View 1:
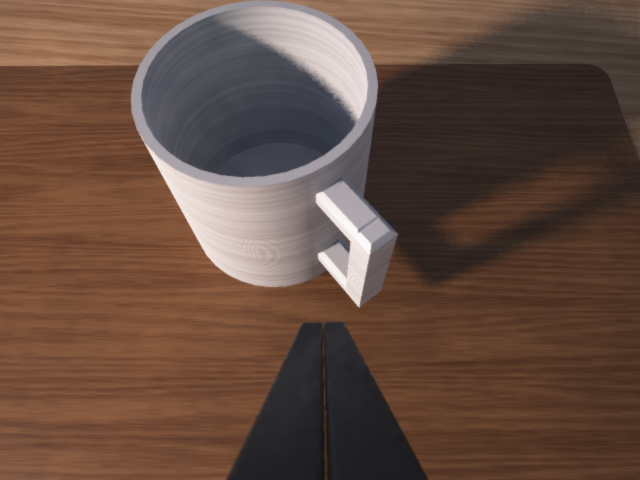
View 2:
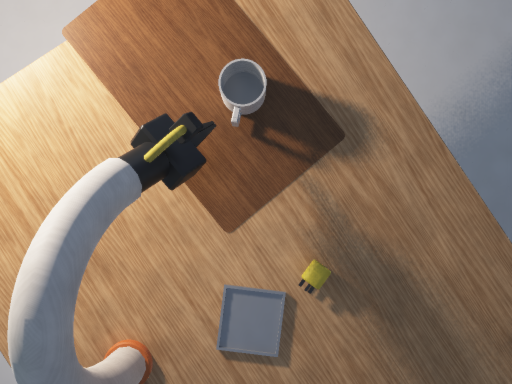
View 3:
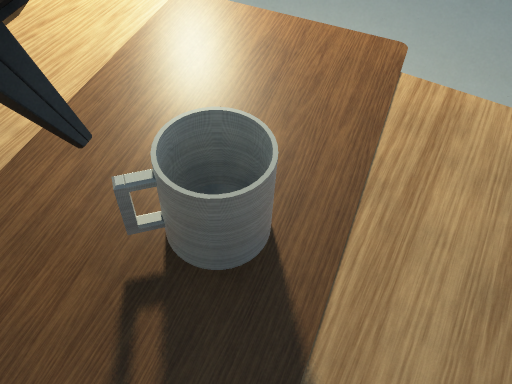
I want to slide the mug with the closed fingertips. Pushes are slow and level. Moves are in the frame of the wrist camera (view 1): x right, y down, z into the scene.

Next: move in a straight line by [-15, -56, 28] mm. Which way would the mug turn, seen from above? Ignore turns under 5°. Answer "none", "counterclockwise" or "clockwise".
none
